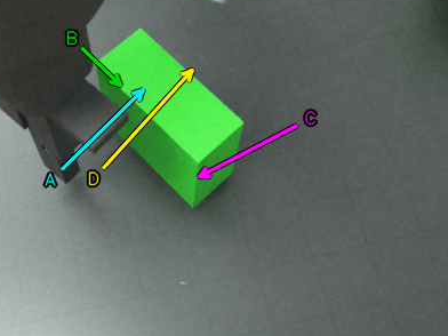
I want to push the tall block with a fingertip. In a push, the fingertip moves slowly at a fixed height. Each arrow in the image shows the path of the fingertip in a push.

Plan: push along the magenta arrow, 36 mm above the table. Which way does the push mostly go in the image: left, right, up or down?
left

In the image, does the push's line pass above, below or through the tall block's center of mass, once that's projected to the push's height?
Below it

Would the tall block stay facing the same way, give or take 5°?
No
